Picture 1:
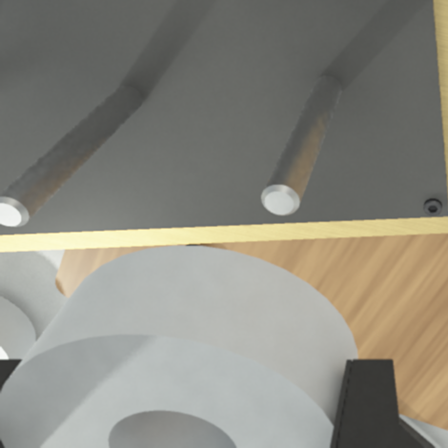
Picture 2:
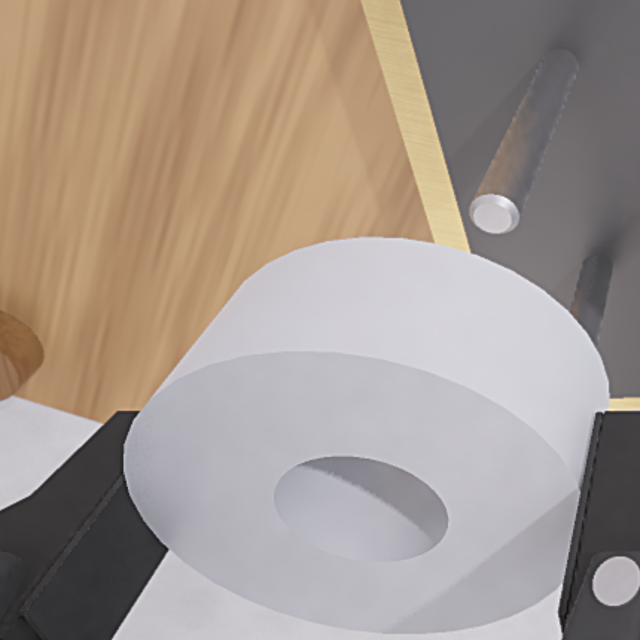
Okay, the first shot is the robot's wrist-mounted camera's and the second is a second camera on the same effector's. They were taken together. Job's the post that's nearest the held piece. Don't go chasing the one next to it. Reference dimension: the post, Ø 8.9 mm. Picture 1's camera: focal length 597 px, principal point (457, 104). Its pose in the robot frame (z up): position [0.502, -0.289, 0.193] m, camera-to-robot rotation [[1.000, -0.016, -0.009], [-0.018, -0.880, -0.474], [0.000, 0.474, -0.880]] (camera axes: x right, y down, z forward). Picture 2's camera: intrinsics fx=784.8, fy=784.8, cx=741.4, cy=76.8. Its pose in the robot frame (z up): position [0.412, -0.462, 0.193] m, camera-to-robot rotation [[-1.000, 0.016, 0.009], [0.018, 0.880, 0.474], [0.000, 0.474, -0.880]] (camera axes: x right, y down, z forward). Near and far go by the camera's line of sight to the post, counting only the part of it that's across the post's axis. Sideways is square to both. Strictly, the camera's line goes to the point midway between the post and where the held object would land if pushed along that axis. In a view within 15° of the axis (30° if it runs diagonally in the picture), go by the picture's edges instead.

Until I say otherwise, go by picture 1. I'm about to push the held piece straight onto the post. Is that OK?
Yes. It's lined up and straight, so push it straight on.
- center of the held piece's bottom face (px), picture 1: (215, 354)
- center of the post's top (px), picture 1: (279, 203)
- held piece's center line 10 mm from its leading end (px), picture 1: (193, 405)
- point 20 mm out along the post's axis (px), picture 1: (253, 263)
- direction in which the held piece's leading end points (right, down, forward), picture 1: [0.00, -0.48, 0.88]
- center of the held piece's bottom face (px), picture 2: (418, 386)
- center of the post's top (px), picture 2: (492, 218)
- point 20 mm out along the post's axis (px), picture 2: (456, 298)
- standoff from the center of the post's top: 39.3 mm
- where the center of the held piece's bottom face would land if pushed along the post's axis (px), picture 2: (498, 204)
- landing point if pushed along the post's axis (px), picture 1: (274, 213)
